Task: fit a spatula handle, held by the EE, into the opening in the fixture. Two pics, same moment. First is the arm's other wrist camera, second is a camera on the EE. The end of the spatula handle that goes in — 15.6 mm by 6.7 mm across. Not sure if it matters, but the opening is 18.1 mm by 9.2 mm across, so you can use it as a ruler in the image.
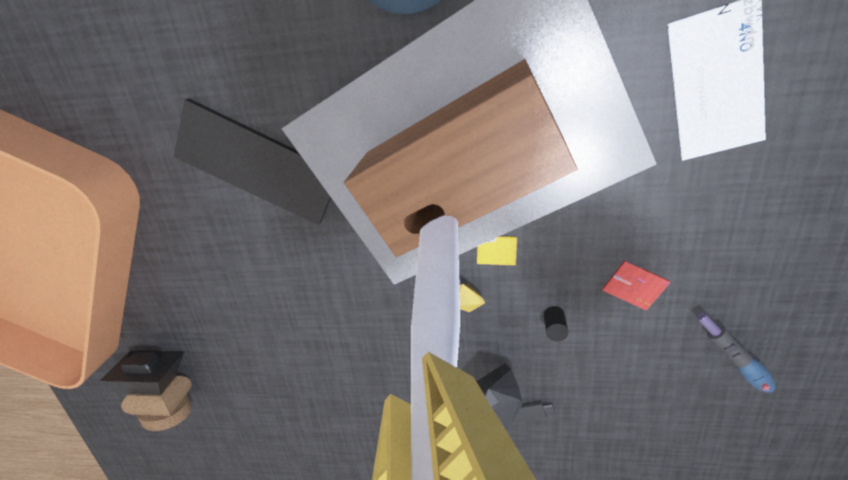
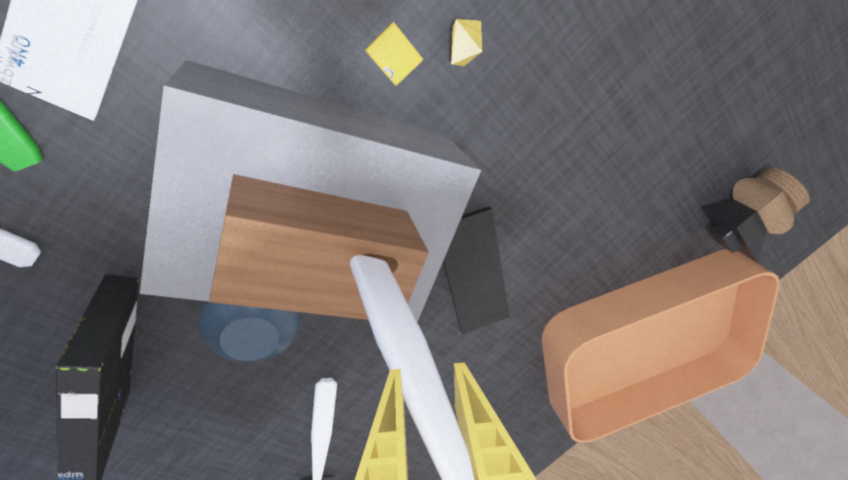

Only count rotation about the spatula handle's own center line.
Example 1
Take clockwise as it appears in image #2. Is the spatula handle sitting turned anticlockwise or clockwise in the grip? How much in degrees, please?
23.7° clockwise
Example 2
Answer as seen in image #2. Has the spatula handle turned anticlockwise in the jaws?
no
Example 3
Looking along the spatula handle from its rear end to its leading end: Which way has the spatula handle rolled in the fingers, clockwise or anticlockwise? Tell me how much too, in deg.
23.7° clockwise
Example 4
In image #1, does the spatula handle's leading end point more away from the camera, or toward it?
away
